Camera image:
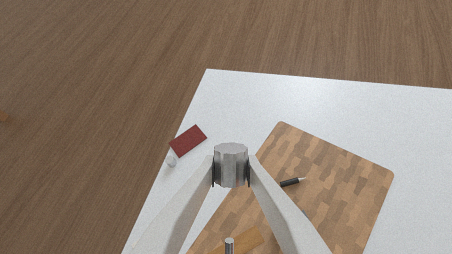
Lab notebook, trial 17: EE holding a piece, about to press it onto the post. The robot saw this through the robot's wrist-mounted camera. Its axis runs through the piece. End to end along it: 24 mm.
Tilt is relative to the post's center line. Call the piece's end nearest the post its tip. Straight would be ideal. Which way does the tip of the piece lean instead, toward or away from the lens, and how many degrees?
Away from the lens, 4°
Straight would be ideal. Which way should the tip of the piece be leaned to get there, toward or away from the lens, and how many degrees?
Toward the lens, 4°
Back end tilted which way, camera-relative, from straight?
Toward the camera.
